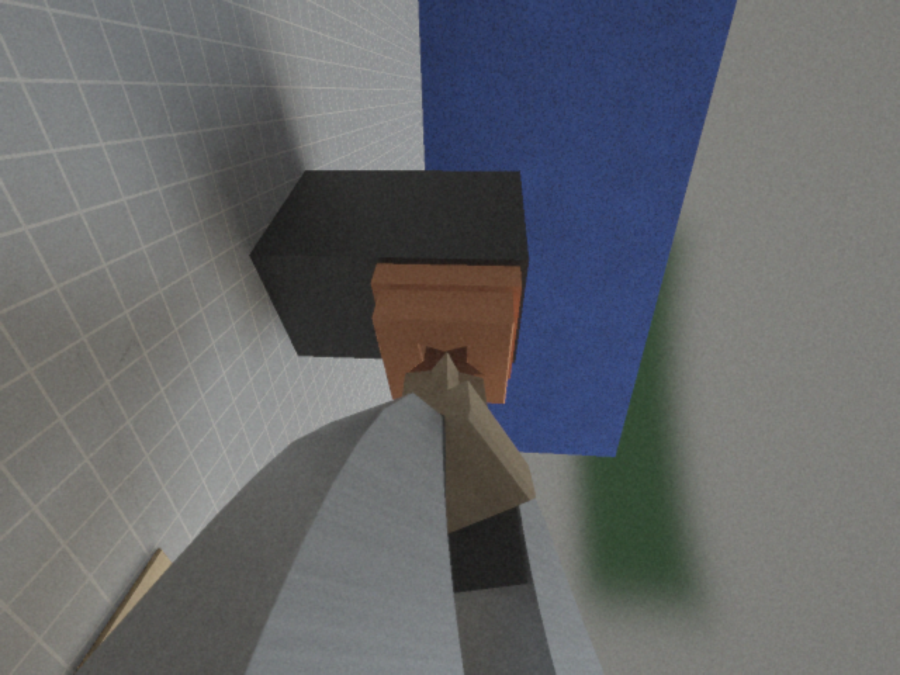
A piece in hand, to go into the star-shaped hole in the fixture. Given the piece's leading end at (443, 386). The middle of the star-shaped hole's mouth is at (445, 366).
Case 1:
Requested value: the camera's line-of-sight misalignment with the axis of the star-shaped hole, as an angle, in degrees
53
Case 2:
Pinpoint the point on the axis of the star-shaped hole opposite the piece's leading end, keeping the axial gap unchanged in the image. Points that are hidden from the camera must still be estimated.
(443, 386)
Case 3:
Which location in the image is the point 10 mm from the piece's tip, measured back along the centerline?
(443, 412)
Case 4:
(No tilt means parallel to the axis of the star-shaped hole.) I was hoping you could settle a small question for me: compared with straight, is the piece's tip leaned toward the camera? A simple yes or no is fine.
No
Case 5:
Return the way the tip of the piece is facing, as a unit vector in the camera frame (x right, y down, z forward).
[-0.02, -0.48, 0.88]
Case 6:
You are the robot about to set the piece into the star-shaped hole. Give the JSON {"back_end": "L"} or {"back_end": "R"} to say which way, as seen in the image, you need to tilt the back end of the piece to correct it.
{"back_end": "L"}
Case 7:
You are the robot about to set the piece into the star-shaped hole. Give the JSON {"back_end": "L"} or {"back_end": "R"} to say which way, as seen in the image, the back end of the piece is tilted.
{"back_end": "R"}
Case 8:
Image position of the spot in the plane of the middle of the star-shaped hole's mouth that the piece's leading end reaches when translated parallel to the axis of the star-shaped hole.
(445, 366)
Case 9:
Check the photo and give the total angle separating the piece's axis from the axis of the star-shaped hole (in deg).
19
